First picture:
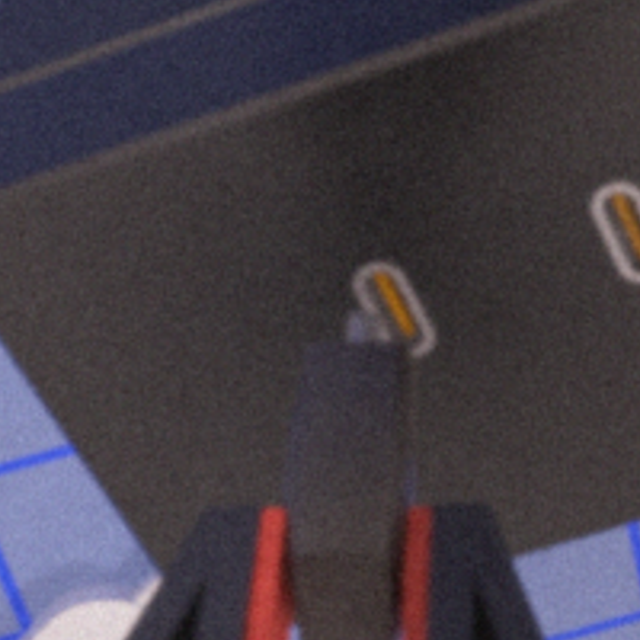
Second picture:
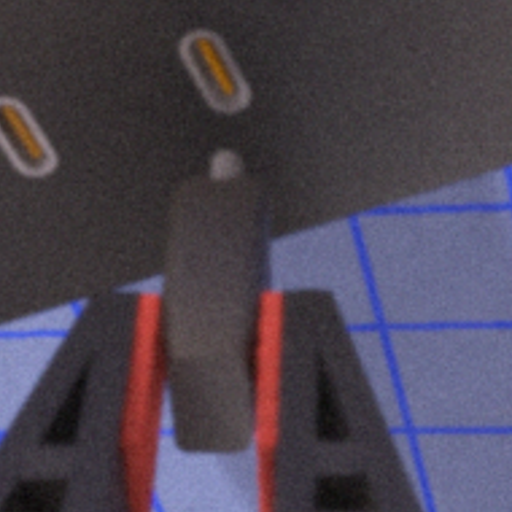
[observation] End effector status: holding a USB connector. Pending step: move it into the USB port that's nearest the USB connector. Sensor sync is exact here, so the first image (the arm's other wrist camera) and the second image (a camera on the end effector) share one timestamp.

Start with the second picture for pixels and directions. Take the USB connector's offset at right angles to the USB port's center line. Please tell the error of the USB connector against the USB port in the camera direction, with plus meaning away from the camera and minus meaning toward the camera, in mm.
+4.5 mm

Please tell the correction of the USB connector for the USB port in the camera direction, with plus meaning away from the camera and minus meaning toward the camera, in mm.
-4.5 mm

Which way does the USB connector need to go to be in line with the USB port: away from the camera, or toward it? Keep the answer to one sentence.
It needs to go toward the camera.

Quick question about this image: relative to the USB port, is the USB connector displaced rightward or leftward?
It's displaced rightward.

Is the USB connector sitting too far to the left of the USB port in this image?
No

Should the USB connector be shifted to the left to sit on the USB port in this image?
Yes

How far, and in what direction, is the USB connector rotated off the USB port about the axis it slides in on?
22 degrees clockwise

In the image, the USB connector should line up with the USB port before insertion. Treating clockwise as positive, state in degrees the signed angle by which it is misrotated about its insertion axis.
+22°

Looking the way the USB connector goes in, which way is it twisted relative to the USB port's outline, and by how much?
Clockwise, 22°
